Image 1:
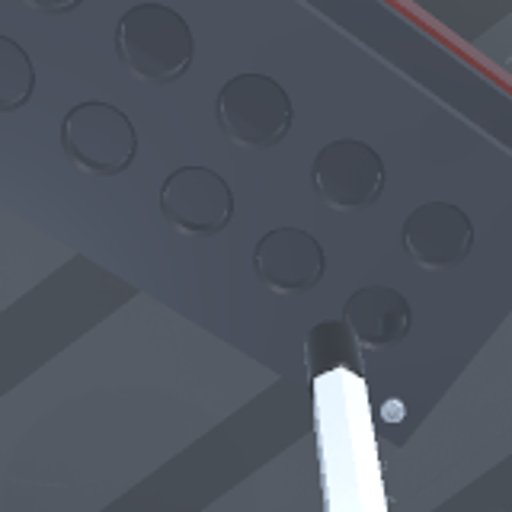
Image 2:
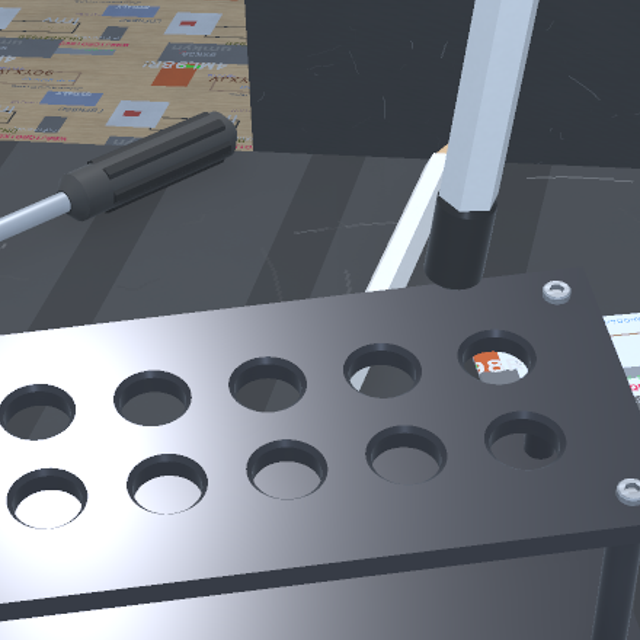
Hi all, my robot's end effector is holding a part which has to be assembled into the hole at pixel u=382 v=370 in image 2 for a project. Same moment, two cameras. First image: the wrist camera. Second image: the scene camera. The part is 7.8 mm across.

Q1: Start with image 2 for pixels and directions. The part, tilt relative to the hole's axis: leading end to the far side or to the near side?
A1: near side
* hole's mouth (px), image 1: (348, 176)
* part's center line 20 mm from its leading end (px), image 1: (341, 415)
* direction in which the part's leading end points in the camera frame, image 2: [-0.04, 0.74, 0.68]
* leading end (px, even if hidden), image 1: (331, 342)
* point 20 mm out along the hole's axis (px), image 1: (345, 225)
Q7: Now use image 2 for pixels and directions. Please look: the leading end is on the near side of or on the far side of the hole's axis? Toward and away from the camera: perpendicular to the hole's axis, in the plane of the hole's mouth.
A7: near side
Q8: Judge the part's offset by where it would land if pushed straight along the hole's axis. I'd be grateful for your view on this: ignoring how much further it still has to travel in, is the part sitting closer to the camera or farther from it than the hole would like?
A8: closer
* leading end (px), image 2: (452, 275)
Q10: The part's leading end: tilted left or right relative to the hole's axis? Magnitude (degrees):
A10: left, 5.7 degrees
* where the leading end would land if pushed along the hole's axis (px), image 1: (336, 261)
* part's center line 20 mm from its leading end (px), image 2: (475, 156)
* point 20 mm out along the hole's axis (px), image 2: (386, 269)
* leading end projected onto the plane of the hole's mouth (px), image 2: (442, 426)
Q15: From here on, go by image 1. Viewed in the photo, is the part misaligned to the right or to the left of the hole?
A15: Left
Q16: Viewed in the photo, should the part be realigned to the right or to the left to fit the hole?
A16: Right
